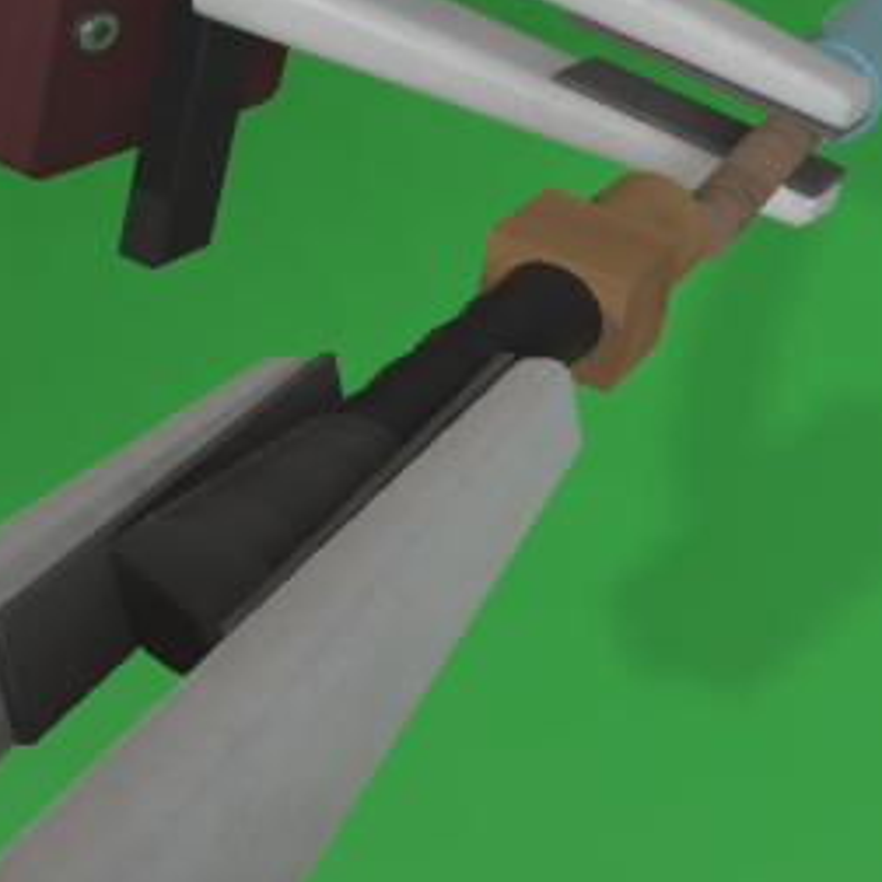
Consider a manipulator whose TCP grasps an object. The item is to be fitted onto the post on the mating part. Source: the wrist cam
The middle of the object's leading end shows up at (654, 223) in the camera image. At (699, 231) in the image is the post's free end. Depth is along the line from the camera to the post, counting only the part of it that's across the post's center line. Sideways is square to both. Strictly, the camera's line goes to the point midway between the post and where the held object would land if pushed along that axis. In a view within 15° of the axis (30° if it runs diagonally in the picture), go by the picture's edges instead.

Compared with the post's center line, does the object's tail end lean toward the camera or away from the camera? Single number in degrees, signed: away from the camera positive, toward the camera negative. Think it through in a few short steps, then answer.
If it were straight, the object would be seen about 32° from end-on
It's seen about 38° from end-on
Its tail end leans 38 - 32 = 6° away from the camera, so its leading end points toward the camera
Final answer: 6
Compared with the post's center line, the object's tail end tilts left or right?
Left
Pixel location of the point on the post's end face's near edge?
(719, 211)
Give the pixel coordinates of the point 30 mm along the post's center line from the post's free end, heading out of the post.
(566, 377)
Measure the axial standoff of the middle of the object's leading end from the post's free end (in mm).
2.2 mm
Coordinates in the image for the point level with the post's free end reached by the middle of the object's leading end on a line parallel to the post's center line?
(663, 215)
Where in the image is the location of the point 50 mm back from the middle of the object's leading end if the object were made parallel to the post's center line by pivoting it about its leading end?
(369, 510)
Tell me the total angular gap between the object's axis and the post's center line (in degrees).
7°
